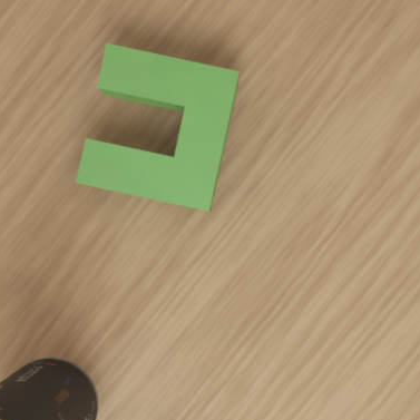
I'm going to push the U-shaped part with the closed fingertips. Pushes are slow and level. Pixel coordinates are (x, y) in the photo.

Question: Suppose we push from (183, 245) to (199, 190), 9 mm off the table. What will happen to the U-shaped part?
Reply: It slides, and turns counterclockwise by about 15° (seen from above).
